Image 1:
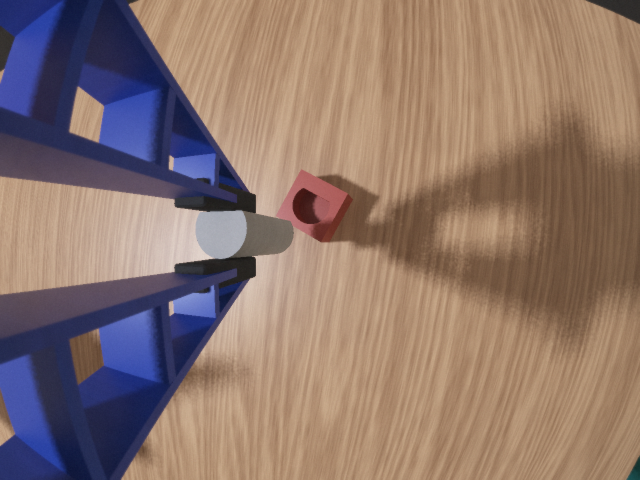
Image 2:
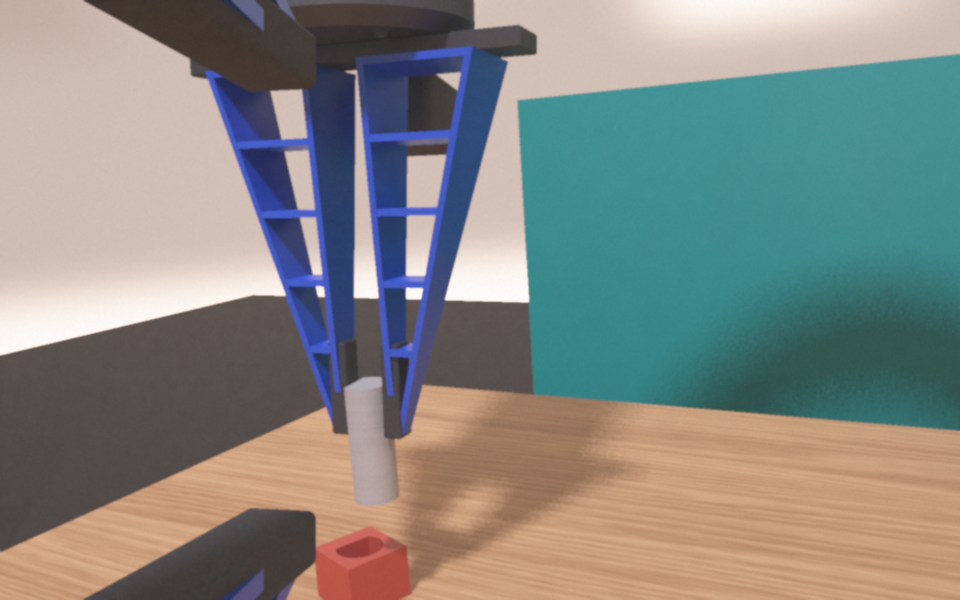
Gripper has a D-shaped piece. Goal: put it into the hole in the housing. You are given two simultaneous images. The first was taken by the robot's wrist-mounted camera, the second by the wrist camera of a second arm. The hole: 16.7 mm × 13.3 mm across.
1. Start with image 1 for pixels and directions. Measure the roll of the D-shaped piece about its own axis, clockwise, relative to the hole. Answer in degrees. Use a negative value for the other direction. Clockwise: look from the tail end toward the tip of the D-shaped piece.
-29
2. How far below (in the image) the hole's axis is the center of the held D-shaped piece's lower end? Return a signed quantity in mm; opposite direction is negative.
14
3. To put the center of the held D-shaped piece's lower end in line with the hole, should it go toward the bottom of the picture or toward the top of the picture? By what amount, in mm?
Up, 14 mm
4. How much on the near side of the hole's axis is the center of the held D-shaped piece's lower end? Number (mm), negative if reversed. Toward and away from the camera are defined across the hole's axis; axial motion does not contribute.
-5
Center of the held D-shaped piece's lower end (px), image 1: (273, 233)
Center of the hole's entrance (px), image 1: (310, 204)
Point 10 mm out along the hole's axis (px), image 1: (304, 202)
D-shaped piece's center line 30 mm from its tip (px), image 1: (235, 229)
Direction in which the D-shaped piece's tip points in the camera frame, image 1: [0.23, 0.02, 0.97]
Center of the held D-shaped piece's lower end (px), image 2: (376, 496)
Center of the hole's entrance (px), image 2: (359, 546)
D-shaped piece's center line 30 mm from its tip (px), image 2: (368, 409)
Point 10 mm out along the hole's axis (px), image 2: (357, 519)
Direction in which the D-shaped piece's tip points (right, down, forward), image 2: [0.07, 0.98, 0.16]
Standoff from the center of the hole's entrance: 23 mm
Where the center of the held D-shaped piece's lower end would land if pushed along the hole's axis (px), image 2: (382, 561)
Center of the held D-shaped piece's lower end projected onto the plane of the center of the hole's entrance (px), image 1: (292, 234)
